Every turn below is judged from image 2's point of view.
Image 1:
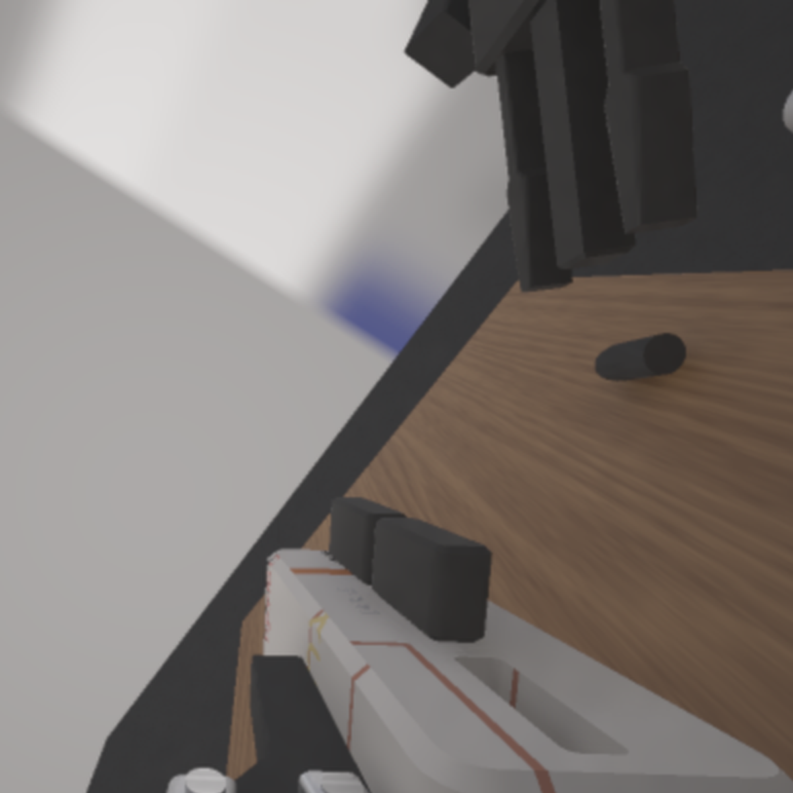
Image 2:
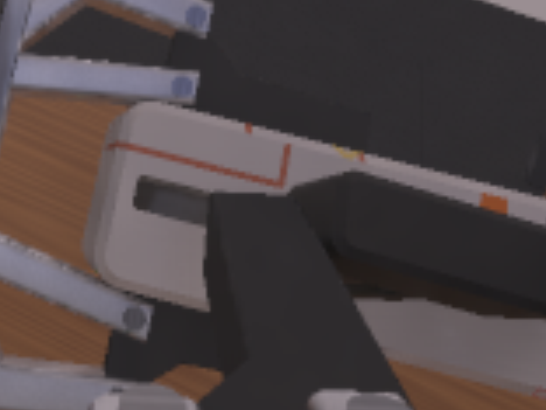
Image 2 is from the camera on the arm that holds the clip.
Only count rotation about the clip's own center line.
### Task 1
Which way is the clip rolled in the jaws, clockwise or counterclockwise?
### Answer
clockwise
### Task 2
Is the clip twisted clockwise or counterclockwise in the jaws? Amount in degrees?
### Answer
clockwise, 12°
